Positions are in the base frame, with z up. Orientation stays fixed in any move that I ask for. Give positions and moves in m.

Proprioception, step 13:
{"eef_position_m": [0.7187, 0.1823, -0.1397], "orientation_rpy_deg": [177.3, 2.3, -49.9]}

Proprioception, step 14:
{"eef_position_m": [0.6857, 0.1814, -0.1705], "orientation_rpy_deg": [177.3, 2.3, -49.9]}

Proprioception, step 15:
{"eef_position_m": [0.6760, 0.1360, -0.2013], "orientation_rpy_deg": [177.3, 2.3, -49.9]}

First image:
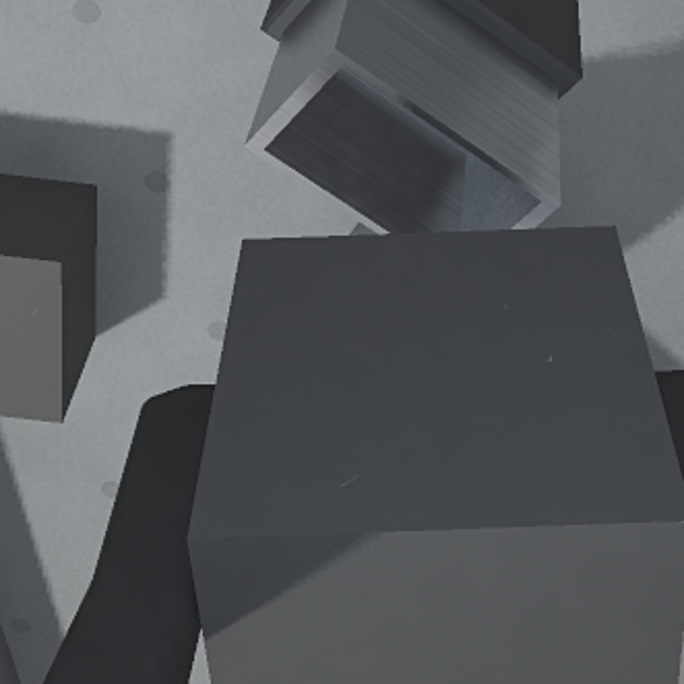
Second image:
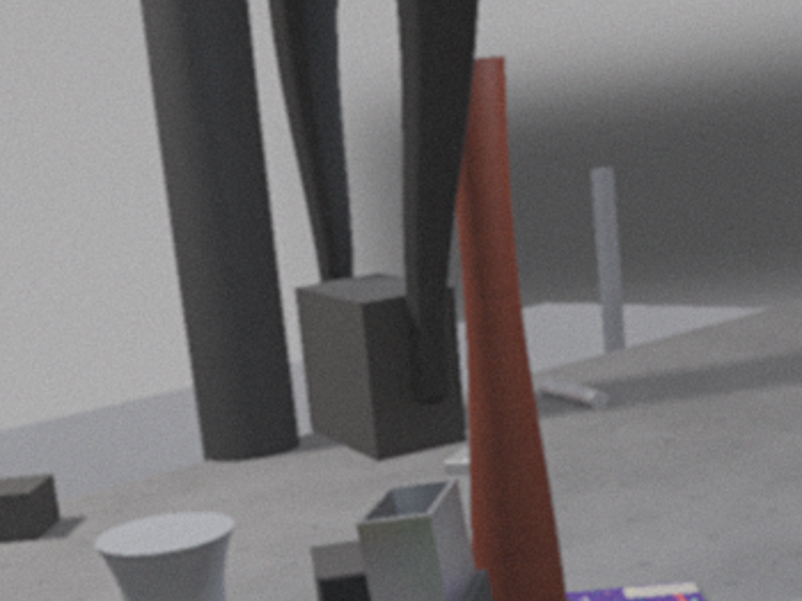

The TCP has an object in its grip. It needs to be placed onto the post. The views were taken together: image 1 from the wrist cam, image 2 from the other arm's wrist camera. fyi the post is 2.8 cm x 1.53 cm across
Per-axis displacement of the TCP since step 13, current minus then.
[-0.0427, -0.0463, -0.0616]
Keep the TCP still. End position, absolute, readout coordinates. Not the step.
[0.6760, 0.1360, -0.2013]
